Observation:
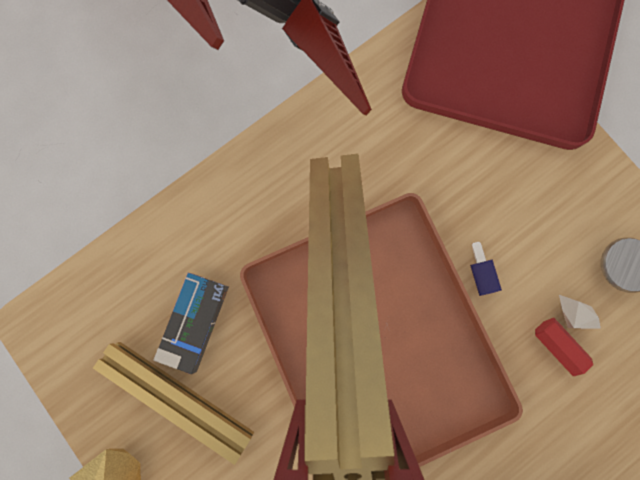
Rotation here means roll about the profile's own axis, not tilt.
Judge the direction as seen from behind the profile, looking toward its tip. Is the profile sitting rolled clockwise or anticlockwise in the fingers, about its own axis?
Anticlockwise

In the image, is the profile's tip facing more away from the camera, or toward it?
Away
